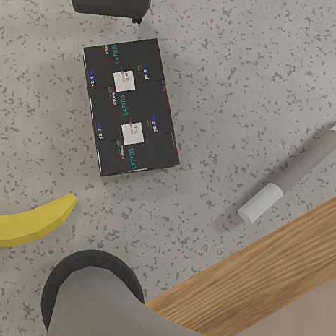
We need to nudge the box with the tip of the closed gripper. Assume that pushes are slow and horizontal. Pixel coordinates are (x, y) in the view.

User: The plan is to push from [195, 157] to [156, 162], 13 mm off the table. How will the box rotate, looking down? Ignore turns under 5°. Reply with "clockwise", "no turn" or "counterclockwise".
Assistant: clockwise
